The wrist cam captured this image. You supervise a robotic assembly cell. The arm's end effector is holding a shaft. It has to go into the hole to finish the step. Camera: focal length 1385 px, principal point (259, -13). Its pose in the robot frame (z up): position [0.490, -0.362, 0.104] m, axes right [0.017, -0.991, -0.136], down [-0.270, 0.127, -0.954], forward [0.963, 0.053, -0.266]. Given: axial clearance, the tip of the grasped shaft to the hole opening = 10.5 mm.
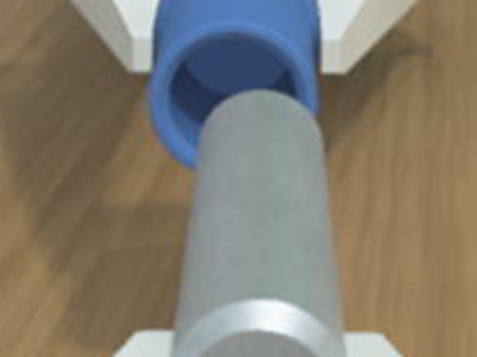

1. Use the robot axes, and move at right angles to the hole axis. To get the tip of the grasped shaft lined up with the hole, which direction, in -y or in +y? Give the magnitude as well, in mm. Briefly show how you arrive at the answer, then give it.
Move right ≈ -3.6 mm, along [0.01, -0.98, -0.18]
Move away from the camera ≈ -1.2 mm, along [-0.01, 0.18, -0.98]
y: -3.6 × -0.98 + -1.2 × 0.18 = 3.3 mm
Final answer: 3.3 mm +y
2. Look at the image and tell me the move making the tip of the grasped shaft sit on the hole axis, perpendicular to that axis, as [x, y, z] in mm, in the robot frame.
[0.0, 3.3, 1.8]
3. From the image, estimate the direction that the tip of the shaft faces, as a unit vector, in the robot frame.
[1.00, 0.02, -0.02]
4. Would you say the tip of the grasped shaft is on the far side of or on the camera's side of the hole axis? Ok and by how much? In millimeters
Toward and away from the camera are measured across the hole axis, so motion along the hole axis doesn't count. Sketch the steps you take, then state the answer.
Tip at (260, 144), hole at (232, 102)
Gap along the axis ≈ 10.5 mm
Pushed straight in, it lands at (261, 113)
Its miss has a component of 9.5 px away from the camera
Scale that way ≈ 7.64 px/mm
Offset = 9.5 / 7.64 = 1.2 mm
Final answer: 1.2 mm to the far side
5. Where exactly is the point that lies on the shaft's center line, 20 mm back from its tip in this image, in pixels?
(260, 214)
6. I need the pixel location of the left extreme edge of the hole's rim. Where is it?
(167, 100)
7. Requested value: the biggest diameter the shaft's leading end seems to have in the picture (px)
96
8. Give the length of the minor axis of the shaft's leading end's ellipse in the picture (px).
89
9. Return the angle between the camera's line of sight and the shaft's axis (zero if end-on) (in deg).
21
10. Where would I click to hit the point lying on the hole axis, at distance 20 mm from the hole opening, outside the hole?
(228, 164)
